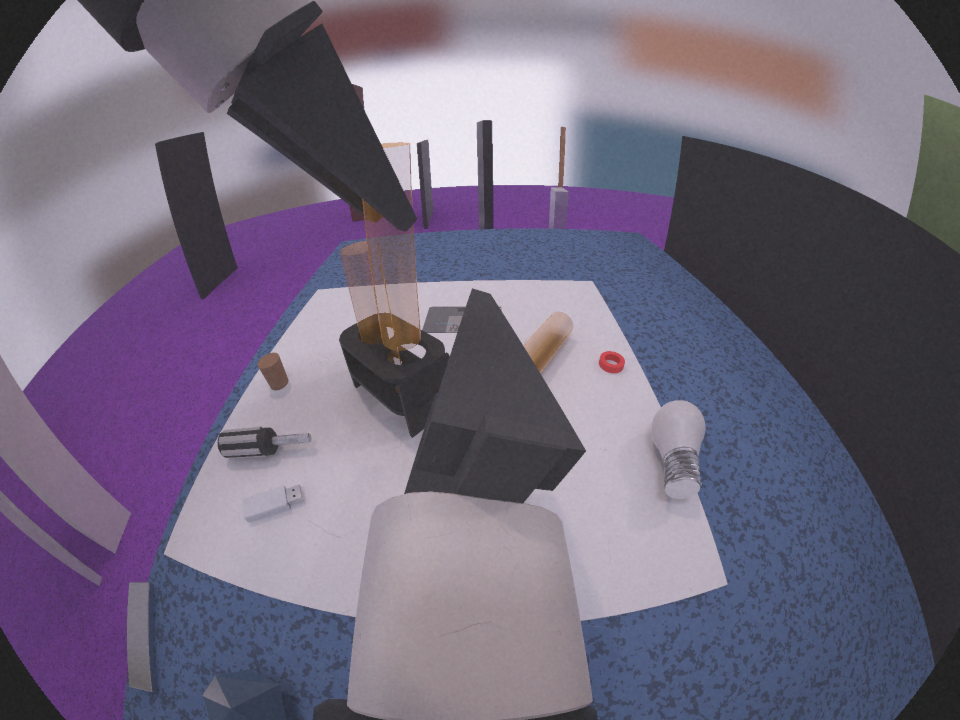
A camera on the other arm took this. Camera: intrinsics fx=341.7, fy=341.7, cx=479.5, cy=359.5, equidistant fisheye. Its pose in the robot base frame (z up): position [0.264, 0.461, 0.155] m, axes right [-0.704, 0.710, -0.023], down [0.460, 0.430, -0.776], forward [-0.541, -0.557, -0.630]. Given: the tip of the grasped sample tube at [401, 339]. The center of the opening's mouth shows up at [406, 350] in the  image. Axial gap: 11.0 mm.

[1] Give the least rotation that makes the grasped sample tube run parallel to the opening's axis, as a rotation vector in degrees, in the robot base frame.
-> [5, 0, 0]
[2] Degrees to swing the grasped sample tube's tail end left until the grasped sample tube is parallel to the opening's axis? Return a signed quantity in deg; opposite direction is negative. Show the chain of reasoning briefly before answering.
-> Tip at [401, 339]
50 mm back along its center line: [394, 275]
If it were straight, that would be at [390, 273]
The difference has a component of 3.7 px right
At about 1.61 px/mm, that's 3.7 / 1.61 = 2.3 mm
Its tail end leans asin(2.3 / 50) = 3° that way, so its tip points left
Answer: 3
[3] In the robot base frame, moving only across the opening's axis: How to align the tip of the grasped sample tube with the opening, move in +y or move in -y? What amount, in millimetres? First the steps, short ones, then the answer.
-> Move right ≈ 1.4 mm, along [-0.88, 0.48, 0.00]
Move away from the camera ≈ 0.5 mm, along [-0.48, -0.88, 0.00]
y: 1.4 × 0.48 + 0.5 × -0.88 = 0.2 mm
Answer: 0.2 mm +y
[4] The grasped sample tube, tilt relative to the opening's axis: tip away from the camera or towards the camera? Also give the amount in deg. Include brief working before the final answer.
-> Tip at [401, 339]
50 mm back along its center line: [394, 275]
If it were straight, that would be at [390, 273]
The difference has a component of 2.2 px towards the camera
At about 0.63 px/mm, that's 2.2 / 0.63 = 3.5 mm
Its tail end leans asin(3.5 / 50) = 4° that way, so its tip points away from the camera
Answer: 4 degrees away
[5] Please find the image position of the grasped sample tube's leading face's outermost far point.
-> [399, 328]
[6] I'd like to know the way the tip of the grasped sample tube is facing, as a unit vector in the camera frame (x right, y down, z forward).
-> [-0.04, 0.74, 0.67]
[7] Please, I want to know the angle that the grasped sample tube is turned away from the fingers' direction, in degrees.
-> 33
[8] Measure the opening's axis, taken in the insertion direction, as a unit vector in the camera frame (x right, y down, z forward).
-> [0.02, 0.78, 0.63]
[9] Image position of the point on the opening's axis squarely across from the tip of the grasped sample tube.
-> [403, 338]
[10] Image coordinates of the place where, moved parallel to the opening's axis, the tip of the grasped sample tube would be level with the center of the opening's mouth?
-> [404, 351]
